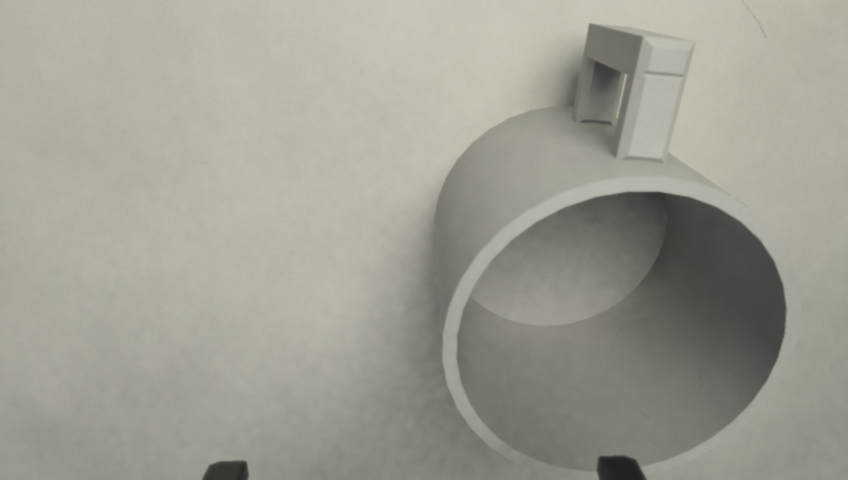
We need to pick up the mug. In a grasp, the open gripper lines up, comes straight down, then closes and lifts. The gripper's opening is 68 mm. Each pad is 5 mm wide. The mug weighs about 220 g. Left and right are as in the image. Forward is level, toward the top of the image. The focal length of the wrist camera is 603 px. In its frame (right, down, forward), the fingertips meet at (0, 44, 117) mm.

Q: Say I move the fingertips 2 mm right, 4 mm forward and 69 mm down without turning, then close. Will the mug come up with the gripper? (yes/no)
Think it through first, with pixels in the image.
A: Open fingertips: (312, 286) and (541, 283)
Their height above the table: 46 mm
Way in: clear.
The fingers overlap it by 34 mm from their tips.
Width at the pads: 4 mm
Once gripped, the pads press on it head-on.
Weight: about 220 g
Center of mass: (577, 247), 43 mm horizontally from the middle of where it's gripped
The pads can hold that.
Answer: yes

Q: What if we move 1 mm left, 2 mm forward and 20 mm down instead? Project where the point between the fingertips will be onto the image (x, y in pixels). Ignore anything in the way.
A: (419, 393)
